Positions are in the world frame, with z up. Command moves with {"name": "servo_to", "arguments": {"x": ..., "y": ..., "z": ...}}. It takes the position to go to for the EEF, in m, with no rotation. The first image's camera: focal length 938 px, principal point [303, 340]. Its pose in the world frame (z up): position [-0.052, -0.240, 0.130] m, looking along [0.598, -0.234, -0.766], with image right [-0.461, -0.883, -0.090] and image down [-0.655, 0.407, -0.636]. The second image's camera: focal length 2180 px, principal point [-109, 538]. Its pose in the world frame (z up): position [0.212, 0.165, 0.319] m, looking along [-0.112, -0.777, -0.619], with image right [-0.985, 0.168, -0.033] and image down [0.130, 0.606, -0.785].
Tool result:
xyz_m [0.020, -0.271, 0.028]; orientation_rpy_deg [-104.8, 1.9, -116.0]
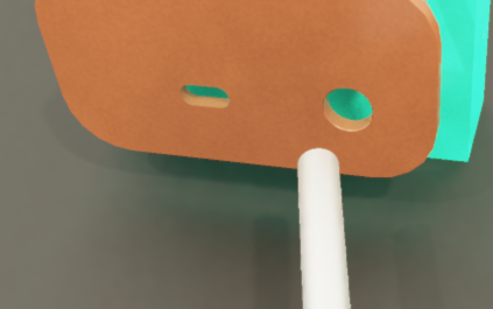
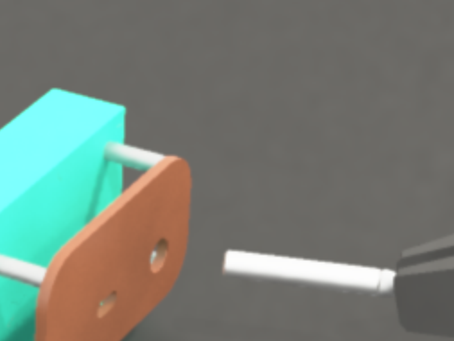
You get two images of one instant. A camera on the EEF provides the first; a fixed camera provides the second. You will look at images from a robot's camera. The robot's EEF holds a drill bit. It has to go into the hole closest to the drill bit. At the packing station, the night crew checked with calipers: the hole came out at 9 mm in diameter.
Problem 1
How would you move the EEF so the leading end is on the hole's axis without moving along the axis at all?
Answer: {"name": "servo_to", "arguments": {"x": 0.020, "y": -0.271, "z": 0.025}}
